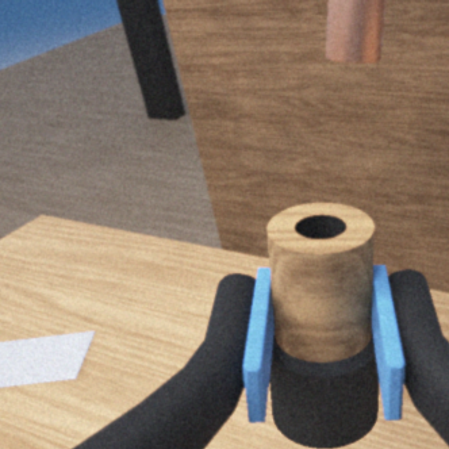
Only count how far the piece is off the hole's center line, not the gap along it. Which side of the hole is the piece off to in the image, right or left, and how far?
Right, 4.5 mm
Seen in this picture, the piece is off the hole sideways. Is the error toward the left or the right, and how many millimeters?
Toward the right, 4.5 mm
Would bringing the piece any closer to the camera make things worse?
Yes
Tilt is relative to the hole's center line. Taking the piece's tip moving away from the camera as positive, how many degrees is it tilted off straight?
-8°
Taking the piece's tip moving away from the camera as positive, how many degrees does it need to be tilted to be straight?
8°
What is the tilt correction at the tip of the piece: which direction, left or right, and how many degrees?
Right, 4°
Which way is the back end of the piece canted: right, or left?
It's canted right.
